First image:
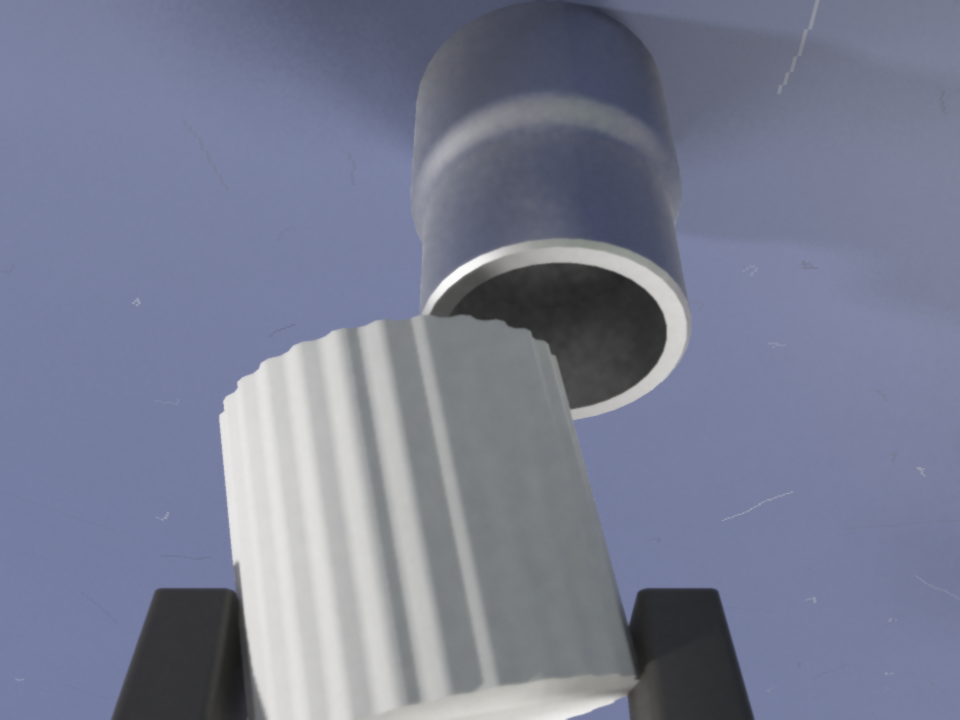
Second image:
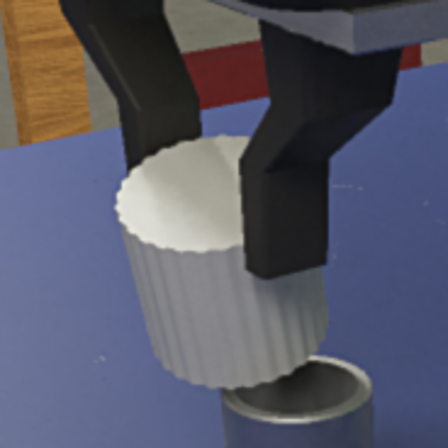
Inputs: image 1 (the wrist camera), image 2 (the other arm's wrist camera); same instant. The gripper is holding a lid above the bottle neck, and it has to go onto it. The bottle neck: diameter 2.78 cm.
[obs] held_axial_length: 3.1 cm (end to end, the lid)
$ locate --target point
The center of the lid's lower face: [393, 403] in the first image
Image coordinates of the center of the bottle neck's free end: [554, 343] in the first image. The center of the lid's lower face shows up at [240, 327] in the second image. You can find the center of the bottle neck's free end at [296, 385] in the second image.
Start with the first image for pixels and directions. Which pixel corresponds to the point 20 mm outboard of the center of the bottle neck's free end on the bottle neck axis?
[565, 511]

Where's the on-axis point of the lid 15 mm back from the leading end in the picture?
[419, 547]

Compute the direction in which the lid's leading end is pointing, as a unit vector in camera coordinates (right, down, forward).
[-0.20, -0.87, 0.44]

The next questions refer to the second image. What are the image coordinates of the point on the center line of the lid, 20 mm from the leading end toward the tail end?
[222, 242]

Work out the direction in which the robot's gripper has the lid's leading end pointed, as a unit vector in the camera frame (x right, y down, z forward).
[0.05, 0.67, 0.74]

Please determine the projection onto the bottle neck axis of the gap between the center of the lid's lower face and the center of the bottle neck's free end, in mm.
6 mm

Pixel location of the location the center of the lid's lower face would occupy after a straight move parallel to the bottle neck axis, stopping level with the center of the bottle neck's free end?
[242, 358]

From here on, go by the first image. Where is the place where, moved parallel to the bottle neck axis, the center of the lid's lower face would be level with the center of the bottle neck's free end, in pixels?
[396, 355]

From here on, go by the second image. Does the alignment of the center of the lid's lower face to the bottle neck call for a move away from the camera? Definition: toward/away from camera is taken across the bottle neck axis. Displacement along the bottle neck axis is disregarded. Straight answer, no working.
no

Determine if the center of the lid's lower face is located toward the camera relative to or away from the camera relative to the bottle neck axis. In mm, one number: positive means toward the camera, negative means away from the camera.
-13

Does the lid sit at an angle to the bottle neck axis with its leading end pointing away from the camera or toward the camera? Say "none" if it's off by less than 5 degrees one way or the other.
away

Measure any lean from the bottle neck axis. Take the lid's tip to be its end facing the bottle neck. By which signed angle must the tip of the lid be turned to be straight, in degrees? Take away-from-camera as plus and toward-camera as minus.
-17°

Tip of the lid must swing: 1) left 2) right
1

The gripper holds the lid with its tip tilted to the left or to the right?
The tip is tilted to the right.

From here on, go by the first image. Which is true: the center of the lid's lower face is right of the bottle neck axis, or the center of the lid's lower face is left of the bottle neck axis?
left

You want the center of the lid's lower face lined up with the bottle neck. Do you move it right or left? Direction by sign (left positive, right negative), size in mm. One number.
-16
